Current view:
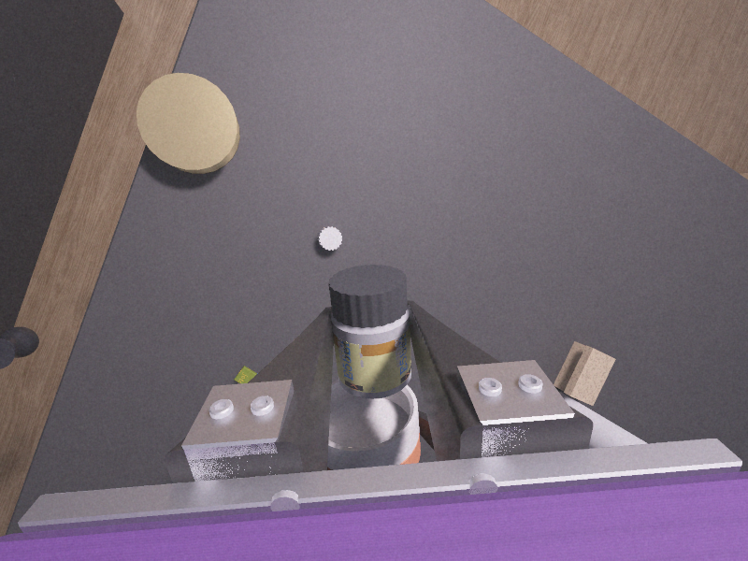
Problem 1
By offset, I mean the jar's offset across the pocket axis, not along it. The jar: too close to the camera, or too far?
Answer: Too far
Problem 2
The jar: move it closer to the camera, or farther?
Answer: Closer
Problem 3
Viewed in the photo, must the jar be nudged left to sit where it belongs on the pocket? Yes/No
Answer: Yes
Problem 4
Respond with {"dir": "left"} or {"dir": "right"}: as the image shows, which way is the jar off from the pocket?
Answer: {"dir": "right"}
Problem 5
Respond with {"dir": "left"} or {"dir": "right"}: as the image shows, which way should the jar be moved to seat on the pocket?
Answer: {"dir": "left"}
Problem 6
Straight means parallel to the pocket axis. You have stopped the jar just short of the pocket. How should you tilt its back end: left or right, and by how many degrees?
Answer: Left, 2°
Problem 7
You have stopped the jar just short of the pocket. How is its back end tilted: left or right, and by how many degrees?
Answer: Right, 2°
